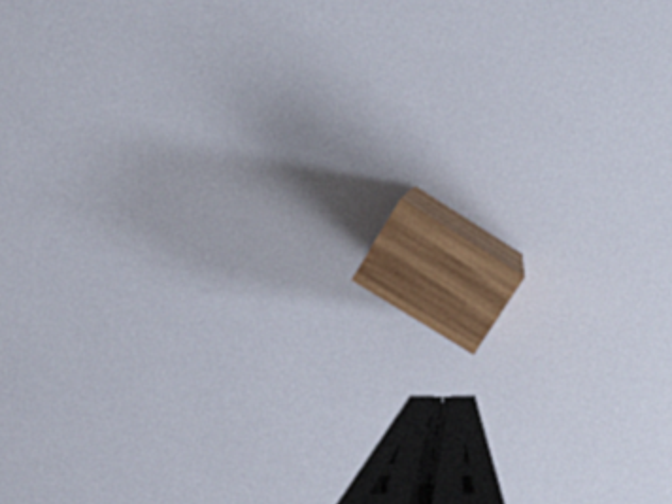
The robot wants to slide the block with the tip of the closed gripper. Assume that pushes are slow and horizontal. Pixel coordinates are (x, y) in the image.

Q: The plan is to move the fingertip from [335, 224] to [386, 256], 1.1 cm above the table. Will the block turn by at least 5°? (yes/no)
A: yes
